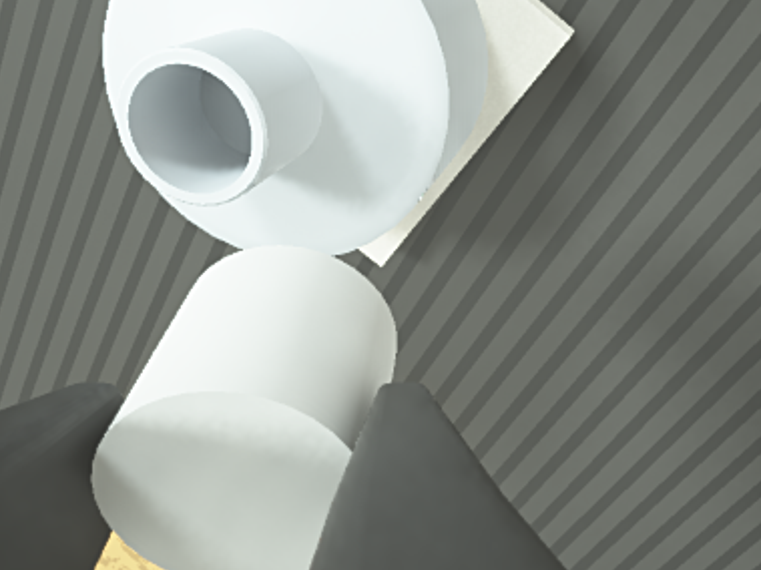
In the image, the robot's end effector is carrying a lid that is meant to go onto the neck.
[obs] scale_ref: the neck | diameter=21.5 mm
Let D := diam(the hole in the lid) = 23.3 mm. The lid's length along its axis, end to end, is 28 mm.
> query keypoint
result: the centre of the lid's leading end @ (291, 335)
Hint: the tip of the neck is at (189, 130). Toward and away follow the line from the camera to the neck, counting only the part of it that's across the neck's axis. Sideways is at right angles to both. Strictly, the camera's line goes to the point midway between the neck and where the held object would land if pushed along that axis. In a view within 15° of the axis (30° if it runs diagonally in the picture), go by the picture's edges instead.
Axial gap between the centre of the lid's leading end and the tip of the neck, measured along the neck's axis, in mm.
7.9 mm

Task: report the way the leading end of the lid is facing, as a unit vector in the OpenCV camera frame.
[-0.02, -0.47, 0.88]

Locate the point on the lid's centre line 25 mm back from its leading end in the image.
(240, 478)

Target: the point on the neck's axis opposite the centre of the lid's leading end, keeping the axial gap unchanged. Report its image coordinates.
(155, 146)

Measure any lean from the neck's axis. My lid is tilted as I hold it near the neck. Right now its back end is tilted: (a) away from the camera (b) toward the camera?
b

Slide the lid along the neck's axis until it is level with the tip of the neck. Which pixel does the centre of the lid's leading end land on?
(314, 308)
